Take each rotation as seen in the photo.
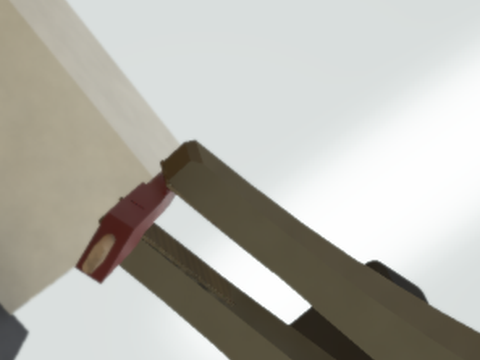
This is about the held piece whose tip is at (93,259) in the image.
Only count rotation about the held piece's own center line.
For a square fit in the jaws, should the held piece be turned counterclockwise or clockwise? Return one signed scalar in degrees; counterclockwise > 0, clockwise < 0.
-16.0
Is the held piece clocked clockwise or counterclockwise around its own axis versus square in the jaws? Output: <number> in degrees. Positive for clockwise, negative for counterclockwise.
-16.0
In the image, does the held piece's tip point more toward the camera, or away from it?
Toward
